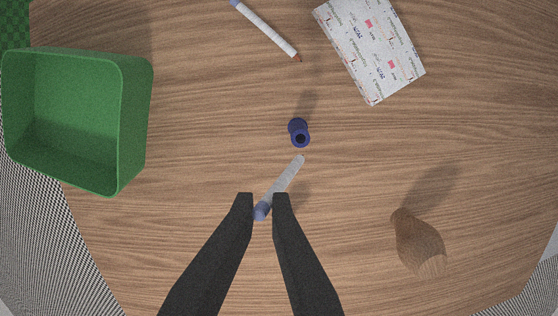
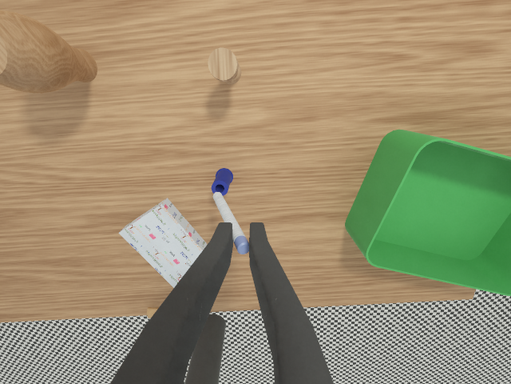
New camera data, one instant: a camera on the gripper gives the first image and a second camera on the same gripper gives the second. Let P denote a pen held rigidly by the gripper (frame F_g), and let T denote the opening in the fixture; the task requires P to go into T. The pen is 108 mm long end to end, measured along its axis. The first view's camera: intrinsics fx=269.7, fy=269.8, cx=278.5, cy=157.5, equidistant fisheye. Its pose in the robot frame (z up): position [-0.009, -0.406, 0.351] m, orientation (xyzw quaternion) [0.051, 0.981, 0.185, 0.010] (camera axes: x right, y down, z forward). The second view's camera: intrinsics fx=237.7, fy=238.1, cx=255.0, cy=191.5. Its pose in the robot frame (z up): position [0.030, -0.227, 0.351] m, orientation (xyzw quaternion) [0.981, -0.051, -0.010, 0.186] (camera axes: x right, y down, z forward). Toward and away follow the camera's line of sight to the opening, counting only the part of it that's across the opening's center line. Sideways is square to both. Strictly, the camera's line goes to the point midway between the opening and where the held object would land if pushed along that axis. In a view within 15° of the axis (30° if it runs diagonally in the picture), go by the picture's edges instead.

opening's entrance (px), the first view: [300, 138]
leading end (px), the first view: [302, 155]
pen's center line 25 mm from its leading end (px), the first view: [295, 164]
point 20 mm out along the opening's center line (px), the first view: [302, 144]
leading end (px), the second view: [215, 192]
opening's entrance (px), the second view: [219, 188]
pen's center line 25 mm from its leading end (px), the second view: [220, 201]
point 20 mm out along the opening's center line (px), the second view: [217, 194]
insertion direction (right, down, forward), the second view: [0.00, -0.37, 0.93]
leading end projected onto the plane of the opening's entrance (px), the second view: [219, 183]
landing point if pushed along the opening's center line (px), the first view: [300, 145]

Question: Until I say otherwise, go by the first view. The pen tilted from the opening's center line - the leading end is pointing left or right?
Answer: right

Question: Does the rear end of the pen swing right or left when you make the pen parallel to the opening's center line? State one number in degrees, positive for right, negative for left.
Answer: 18

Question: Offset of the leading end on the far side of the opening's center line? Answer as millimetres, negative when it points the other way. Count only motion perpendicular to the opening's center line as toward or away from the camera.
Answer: 6.7

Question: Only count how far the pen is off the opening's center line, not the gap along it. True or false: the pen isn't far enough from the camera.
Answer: False

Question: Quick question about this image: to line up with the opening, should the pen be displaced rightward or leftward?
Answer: It should be displaced rightward.

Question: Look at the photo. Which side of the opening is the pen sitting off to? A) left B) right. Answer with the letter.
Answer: A

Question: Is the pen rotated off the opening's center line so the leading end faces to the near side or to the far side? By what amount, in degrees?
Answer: 5 degrees to the far side

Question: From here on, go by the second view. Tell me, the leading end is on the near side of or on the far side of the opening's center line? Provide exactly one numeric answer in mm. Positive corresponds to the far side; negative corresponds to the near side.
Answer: -6.3
